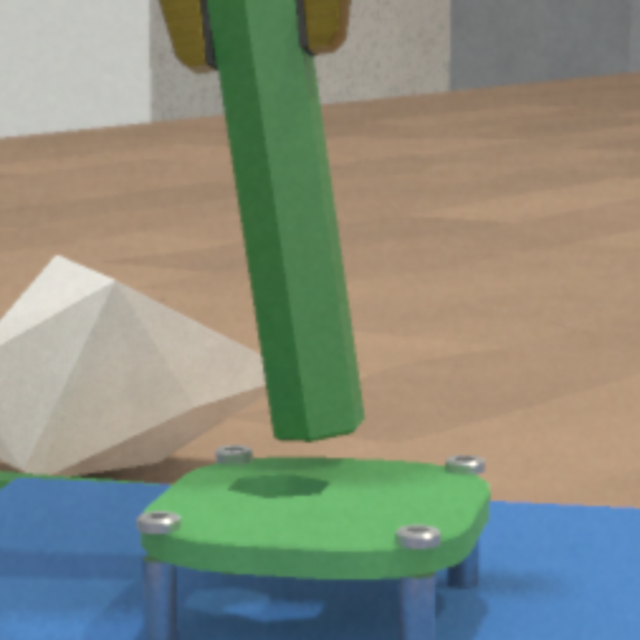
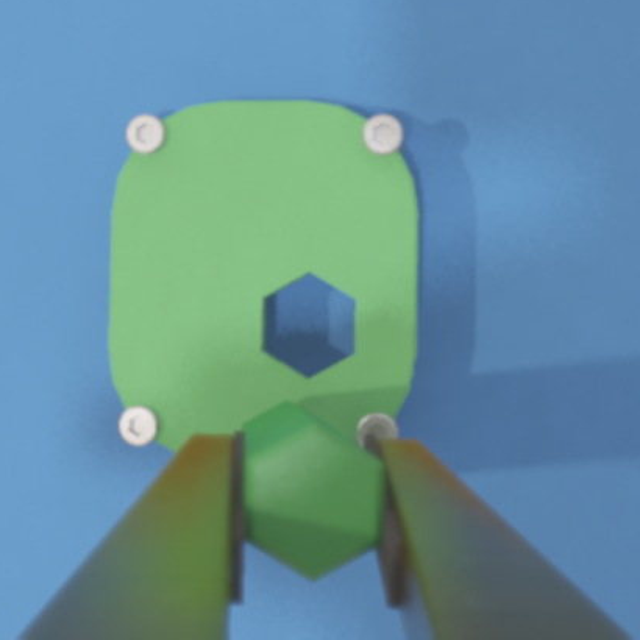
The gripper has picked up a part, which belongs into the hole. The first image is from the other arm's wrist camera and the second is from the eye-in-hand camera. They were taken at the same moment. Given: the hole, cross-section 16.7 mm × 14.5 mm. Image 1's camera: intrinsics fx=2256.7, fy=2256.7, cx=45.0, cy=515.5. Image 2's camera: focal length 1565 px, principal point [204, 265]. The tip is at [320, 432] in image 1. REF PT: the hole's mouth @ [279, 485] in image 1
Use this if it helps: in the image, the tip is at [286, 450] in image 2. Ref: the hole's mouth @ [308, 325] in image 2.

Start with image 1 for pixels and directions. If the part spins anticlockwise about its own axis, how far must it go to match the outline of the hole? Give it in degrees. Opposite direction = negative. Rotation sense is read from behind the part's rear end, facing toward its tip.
0

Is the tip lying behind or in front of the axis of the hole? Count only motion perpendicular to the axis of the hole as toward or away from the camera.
Behind

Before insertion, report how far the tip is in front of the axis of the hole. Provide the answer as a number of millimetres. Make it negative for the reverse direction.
-18

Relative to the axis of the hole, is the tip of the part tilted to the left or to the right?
Right

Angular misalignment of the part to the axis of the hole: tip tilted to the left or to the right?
Right
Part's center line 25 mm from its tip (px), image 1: [297, 278]
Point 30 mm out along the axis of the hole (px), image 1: [278, 291]
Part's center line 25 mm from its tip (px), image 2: [292, 461]
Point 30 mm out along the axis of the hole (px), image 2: [286, 325]
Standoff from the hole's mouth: 5 mm
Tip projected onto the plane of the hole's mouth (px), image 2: [289, 448]
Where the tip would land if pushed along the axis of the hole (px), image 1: [320, 460]
